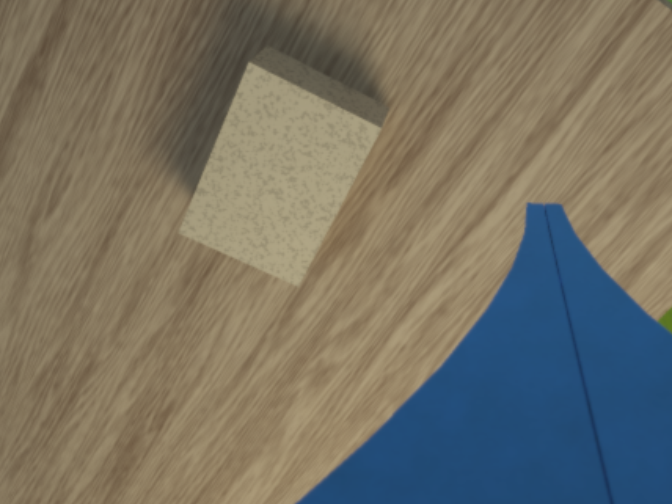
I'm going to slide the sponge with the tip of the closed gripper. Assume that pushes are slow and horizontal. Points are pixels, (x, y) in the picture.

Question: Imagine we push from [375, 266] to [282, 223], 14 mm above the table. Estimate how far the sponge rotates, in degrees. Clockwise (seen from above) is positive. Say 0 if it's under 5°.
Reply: 21
